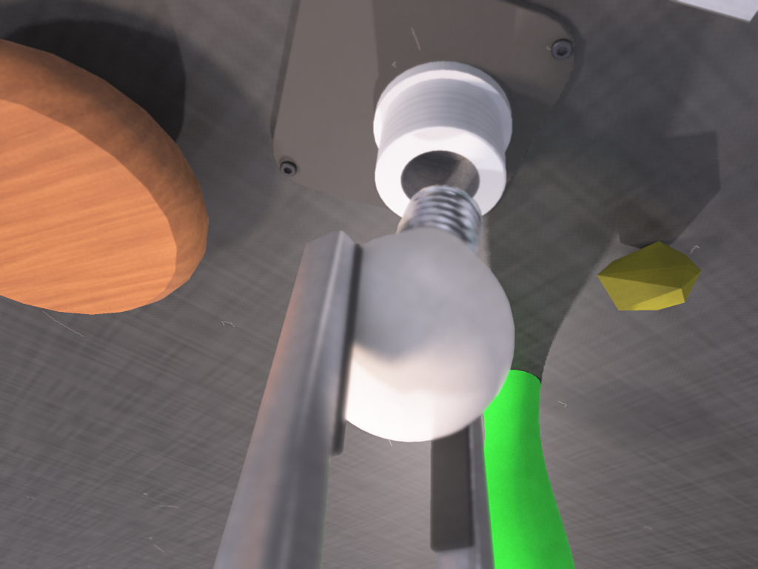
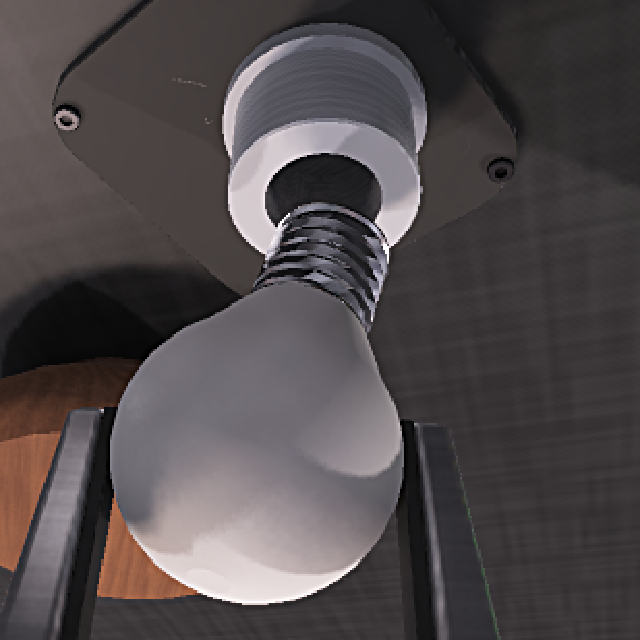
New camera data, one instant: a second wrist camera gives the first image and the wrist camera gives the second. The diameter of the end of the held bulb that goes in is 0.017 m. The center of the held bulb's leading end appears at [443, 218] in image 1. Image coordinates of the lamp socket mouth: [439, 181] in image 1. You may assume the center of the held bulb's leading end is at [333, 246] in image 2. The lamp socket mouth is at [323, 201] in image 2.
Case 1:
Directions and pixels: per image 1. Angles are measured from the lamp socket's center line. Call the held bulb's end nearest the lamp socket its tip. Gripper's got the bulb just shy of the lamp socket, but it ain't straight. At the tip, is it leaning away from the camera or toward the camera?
Away
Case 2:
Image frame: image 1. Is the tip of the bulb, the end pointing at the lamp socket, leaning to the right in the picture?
Yes
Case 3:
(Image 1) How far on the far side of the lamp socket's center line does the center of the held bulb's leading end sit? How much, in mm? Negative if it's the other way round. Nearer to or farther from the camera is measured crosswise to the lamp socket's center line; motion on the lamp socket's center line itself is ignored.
1.0
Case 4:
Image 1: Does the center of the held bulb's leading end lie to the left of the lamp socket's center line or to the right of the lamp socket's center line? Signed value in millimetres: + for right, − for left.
1.2
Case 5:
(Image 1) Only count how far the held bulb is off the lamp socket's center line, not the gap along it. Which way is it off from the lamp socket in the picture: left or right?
Right
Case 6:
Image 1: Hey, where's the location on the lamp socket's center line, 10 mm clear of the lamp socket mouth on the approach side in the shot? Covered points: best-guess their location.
[438, 213]
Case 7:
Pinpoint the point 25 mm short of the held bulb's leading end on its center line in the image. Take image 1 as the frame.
[423, 290]
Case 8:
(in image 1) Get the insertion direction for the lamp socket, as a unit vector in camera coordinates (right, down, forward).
[0.09, -0.77, 0.64]
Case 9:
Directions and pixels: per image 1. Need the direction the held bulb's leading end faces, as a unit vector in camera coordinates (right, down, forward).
[0.23, -0.60, 0.77]
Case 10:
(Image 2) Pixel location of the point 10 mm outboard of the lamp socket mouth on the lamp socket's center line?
[323, 246]
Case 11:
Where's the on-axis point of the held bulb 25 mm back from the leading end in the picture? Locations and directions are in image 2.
[285, 376]
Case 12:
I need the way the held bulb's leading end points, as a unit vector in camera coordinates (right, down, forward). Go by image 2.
[0.31, -0.75, 0.58]
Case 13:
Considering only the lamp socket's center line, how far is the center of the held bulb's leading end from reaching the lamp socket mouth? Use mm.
10.4 mm
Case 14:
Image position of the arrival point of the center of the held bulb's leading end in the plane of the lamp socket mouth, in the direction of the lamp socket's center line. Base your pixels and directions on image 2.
[333, 199]
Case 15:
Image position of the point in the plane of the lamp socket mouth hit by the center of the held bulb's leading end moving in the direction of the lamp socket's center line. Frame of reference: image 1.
[445, 185]
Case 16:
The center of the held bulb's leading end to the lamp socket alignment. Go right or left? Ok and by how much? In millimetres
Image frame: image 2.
1.5 mm left
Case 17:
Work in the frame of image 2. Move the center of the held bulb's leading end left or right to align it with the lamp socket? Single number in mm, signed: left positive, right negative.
1.5
